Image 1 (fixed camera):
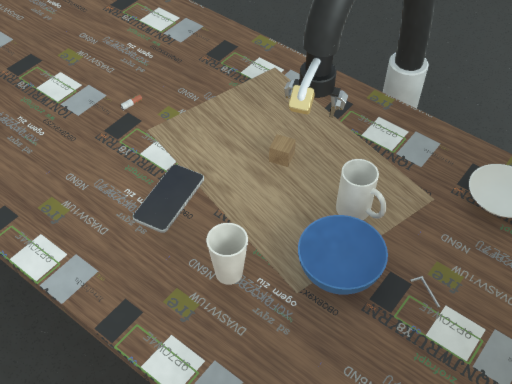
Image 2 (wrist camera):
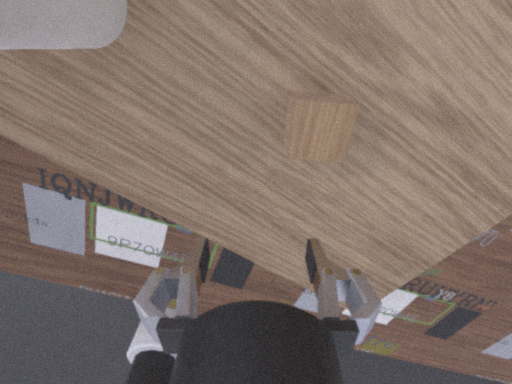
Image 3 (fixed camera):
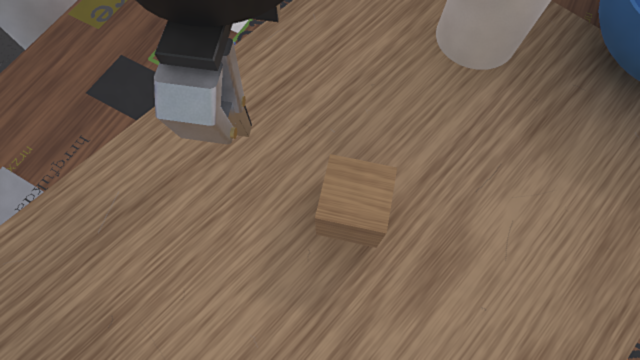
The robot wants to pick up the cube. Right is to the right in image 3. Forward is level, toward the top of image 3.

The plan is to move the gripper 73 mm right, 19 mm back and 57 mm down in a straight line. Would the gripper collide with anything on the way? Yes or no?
Yes
